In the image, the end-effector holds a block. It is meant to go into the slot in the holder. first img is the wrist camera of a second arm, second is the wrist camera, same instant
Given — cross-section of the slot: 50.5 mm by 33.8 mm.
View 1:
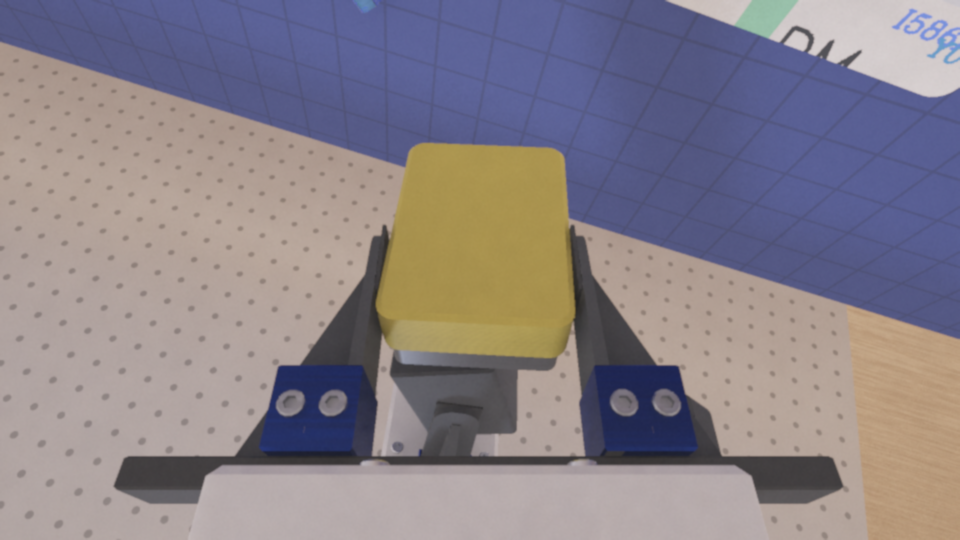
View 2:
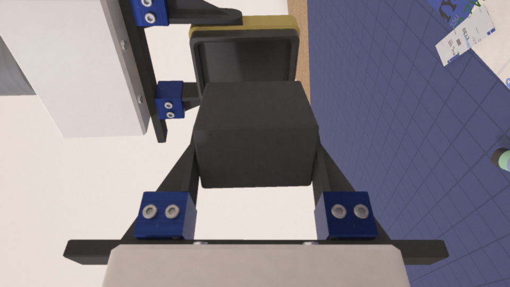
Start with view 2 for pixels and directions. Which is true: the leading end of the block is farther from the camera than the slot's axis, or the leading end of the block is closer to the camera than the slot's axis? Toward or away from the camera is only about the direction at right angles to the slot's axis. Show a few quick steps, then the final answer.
View 2: leading end at (253, 108), slot at (245, 71)
View 1: leading end at (448, 305), slot at (480, 277)
Let g be the gap along the axis, d the offset away from view 2's camera, and s the offset to the right in view 2
s ≈ 3.9 mm
In view 2 it looks 19.8 mm out along the axis: 0.54 g + 0.84 d - 0.02 s = 19.8
In view 1 it looks 9.0 mm out along the axis: 0.62 g - 0.04 d - 0.79 s = 9.0
Solving: g = 20.2 mm, d = 10.7 mm
=> Farther
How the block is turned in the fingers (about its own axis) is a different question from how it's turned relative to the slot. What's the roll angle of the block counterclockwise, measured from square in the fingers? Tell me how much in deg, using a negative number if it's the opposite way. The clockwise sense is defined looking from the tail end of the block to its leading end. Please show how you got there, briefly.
Across its leading end, its midline runs from (210, 109) to (297, 107)
Square in the fingers, that would run from (210, 109) to (297, 108)
So it's rolled about 1° counterclockwise
=> 1
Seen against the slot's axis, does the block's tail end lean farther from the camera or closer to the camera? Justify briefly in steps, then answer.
If it were straight, the block would be seen about 40° from end-on
It's seen about 28° from end-on
Its tail end leans 40 - 28 = 12° closer to the camera, so its leading end points farther from the camera
=> Closer
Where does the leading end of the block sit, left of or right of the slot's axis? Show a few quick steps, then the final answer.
Leading end at (253, 108), slot at (245, 71)
Gap along the axis ≈ 20.4 mm
Pushed straight in, it lands at (252, 86)
Its miss has a component of 6.7 px right
Scale that way ≈ 1.72 px/mm
Offset = 6.7 / 1.72 = 3.9 mm
=> Right
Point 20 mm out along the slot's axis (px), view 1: (480, 316)
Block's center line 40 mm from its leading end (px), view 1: (473, 366)
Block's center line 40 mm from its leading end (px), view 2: (256, 152)
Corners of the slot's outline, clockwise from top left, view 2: (196, 44), (292, 42), (287, 94), (204, 96)
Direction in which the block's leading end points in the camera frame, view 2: [-0.02, -0.56, 0.82]
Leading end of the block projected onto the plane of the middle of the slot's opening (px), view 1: (445, 264)
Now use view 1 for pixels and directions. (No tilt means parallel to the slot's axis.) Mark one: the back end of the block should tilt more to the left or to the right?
left
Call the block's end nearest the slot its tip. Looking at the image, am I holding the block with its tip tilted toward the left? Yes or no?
Yes
